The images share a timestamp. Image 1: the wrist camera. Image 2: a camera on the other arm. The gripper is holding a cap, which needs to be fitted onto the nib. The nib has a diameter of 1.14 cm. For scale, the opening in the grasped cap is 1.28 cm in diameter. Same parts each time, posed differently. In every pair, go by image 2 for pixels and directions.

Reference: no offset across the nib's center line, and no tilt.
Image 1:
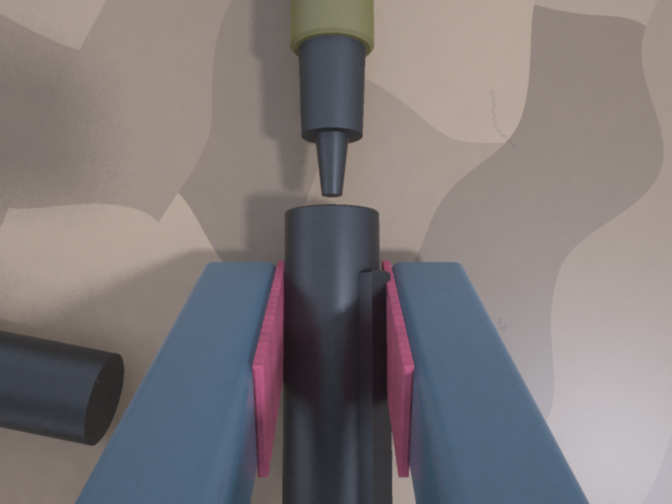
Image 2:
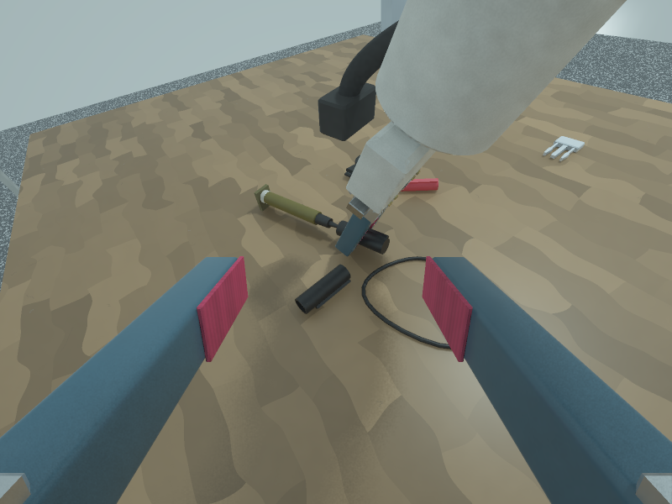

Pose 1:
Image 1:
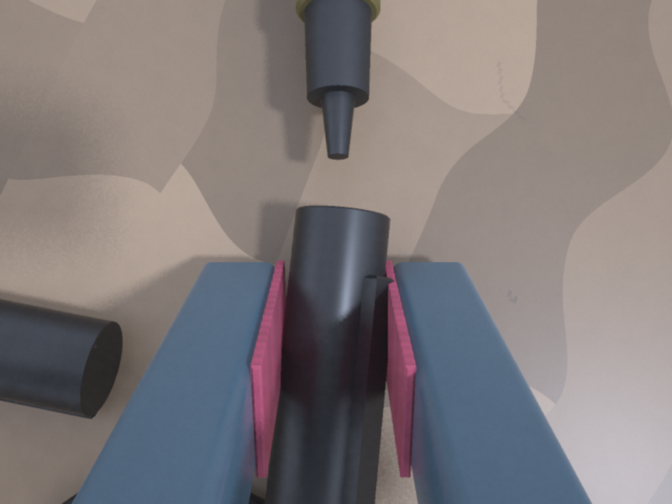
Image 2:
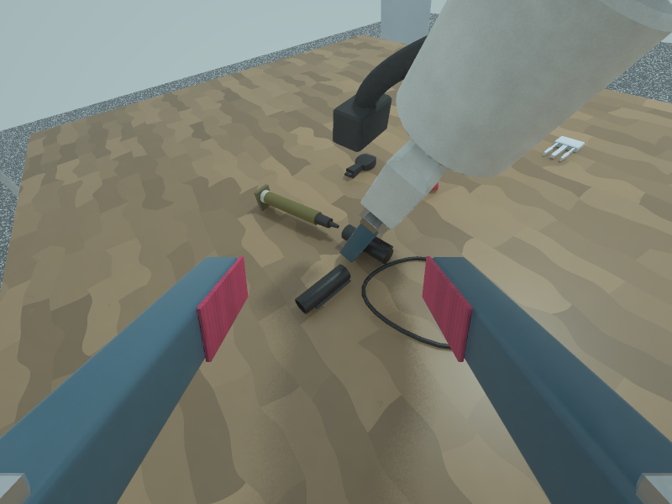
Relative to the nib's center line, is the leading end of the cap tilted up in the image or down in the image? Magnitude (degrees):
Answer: 7 degrees up
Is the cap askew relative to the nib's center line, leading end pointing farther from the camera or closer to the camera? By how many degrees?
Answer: 0 degrees
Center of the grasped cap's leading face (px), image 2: (346, 231)
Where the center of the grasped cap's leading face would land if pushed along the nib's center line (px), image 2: (339, 228)
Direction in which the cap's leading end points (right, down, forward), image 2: [-0.75, -0.49, 0.45]
